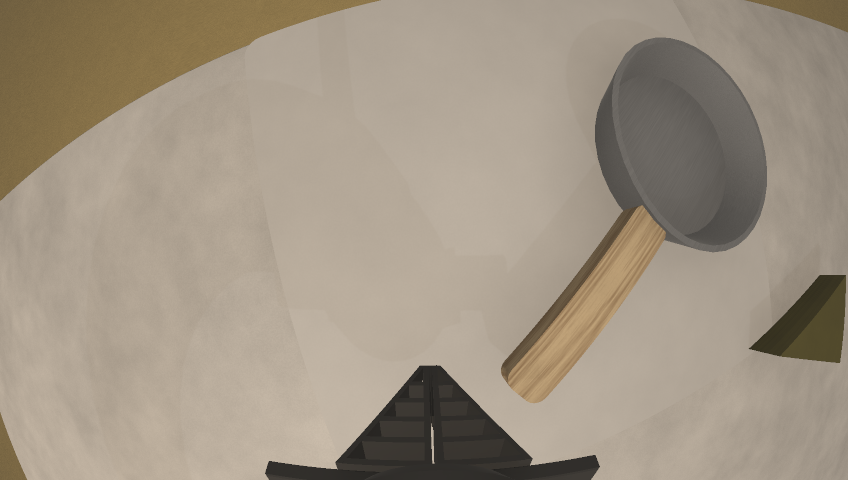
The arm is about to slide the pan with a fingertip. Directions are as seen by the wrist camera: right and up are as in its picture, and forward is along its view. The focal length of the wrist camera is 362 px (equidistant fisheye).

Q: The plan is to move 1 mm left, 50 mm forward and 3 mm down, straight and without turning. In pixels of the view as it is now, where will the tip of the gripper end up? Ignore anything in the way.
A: (427, 345)

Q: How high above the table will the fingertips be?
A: -29 mm

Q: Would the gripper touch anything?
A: Yes
